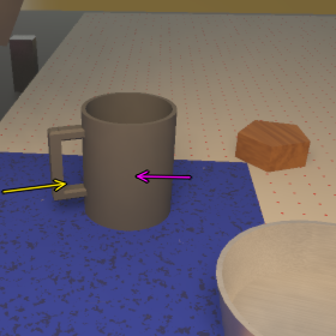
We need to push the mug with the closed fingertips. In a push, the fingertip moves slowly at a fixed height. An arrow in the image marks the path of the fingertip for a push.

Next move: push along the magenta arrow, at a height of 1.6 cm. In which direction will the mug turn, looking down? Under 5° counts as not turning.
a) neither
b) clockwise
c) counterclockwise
c

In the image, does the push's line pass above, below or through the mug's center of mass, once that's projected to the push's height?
Above it

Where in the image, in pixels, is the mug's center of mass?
(121, 167)

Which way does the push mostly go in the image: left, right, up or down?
left

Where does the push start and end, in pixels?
From (190, 177) to (137, 176)
